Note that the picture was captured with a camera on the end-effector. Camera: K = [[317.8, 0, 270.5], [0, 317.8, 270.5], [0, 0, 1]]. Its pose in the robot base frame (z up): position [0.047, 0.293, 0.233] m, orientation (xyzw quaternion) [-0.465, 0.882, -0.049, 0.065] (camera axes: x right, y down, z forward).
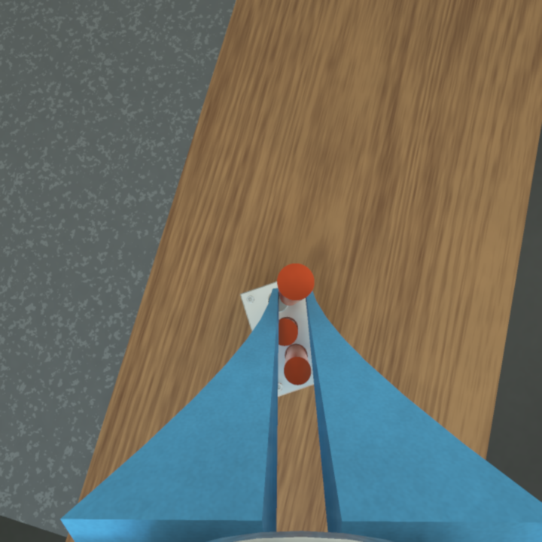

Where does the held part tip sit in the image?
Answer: (289, 295)
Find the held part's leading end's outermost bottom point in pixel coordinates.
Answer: (289, 305)
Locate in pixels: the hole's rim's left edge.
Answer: (268, 301)
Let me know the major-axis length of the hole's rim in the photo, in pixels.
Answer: 20 px
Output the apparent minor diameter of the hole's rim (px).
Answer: 20 px
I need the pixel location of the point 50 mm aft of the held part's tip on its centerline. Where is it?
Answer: (292, 289)
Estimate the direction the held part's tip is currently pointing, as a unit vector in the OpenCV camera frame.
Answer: [0.04, 0.13, 0.99]
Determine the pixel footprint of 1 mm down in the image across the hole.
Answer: 1.6
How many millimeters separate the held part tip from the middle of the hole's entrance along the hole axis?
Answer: Can't tell exactly from nearly end-on: roughly 1 to 22 mm. A side view would help.
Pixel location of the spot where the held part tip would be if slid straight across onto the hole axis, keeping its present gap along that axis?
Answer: (277, 300)
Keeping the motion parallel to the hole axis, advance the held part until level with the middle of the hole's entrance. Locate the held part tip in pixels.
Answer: (289, 296)
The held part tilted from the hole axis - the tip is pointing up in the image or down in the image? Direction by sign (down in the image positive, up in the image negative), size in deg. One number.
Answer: -1
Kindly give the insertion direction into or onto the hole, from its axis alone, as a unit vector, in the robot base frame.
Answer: [0.00, 0.00, -1.00]
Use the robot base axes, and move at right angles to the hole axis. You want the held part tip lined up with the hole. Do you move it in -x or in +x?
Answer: +x
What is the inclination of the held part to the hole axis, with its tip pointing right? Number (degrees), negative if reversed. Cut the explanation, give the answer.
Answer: -2
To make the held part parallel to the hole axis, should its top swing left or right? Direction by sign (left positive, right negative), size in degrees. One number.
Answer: +2
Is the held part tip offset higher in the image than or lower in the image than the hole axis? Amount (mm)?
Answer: higher, 3.0 mm
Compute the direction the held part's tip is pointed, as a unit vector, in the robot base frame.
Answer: [0.03, 0.02, -1.00]
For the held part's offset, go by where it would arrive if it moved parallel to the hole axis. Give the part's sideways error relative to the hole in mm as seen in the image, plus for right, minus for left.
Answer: +7.3 mm
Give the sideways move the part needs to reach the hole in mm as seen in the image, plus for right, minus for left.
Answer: -7.3 mm
